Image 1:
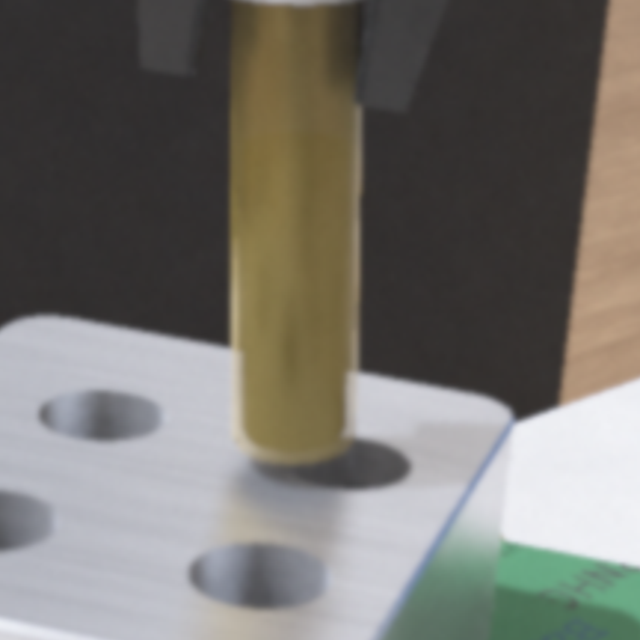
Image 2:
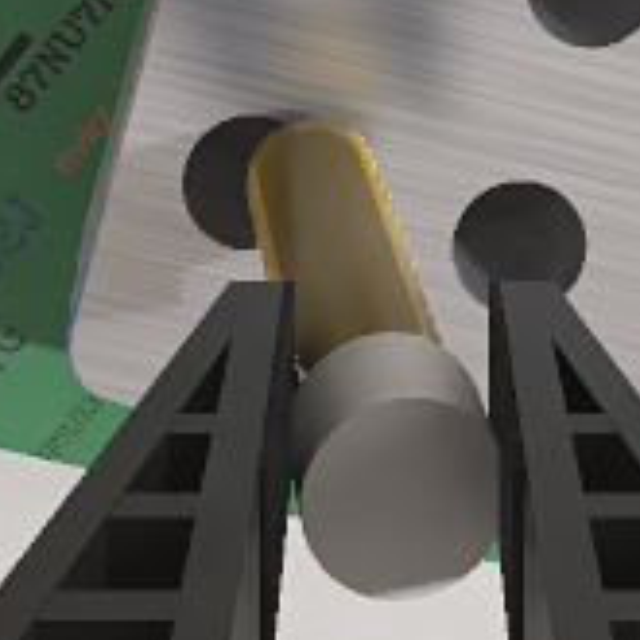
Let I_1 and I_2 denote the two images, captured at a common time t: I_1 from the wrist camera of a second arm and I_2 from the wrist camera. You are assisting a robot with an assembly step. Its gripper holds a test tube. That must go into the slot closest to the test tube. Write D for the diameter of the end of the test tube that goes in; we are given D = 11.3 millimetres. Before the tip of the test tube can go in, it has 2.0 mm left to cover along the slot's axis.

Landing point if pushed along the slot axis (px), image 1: [292, 463]
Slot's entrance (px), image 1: [348, 462]
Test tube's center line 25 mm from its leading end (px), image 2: [350, 310]
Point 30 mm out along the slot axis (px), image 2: [256, 326]
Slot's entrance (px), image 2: [251, 182]
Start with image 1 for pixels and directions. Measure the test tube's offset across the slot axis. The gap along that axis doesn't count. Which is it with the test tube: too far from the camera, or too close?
Too close to the camera, 1 mm.
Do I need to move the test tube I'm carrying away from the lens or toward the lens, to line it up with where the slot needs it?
I need to move it away from the lens.
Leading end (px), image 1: [294, 443]
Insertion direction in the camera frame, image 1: [-0.13, 0.96, 0.26]
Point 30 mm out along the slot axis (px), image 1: [378, 156]
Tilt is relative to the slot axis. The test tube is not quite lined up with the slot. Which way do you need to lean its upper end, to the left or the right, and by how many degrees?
To the right, 4.6°
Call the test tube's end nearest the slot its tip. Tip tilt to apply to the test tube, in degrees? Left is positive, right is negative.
+4.6°
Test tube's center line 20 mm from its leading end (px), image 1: [296, 234]
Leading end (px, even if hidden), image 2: [310, 176]
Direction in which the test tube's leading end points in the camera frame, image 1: [-0.04, 0.98, 0.21]
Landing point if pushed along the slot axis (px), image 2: [309, 168]
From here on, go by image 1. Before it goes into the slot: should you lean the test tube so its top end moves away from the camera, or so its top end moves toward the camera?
toward
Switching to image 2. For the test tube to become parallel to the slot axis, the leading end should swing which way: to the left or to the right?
Right
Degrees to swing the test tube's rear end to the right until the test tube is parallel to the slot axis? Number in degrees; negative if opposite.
-4.4
